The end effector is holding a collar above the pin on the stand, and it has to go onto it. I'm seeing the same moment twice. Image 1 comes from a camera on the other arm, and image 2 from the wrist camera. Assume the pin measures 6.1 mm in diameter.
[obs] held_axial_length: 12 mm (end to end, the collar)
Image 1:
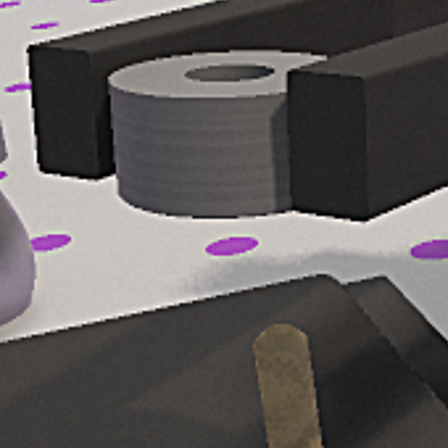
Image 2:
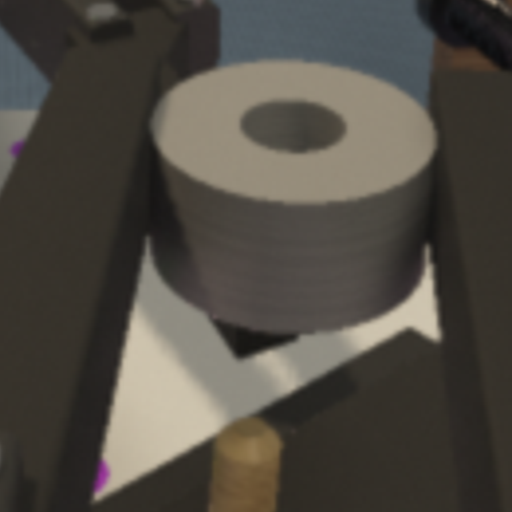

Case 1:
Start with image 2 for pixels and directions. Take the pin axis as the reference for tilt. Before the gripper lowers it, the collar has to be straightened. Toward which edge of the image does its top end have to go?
Right

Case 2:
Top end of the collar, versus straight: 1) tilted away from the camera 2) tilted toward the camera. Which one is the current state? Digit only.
2

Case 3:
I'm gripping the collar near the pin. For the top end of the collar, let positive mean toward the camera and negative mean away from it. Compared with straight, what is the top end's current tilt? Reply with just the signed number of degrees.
5.0

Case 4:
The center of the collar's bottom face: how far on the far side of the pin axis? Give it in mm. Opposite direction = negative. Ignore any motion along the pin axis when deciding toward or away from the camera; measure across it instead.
+1.3

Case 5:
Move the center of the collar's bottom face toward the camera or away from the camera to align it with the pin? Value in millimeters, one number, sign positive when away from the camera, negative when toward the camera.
-1.3

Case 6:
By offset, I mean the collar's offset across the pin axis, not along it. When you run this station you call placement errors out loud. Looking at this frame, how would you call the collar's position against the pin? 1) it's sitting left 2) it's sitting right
2

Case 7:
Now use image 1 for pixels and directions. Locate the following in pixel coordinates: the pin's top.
(278, 329)

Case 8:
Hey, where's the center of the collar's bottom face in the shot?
(235, 186)

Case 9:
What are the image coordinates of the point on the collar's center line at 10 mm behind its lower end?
(230, 95)

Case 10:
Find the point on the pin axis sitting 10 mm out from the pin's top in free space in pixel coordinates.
(266, 245)

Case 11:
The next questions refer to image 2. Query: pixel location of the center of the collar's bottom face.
(287, 248)

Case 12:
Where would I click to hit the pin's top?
(249, 427)

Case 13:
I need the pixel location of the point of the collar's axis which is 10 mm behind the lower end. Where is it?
(292, 149)

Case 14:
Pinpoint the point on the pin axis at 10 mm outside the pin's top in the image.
(259, 326)

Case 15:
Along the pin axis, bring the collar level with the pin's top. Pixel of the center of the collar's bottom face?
(271, 420)

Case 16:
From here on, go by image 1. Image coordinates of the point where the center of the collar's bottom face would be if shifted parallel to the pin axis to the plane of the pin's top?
(257, 331)

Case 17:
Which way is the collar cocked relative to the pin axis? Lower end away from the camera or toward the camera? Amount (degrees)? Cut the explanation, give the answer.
Toward, 2.1°
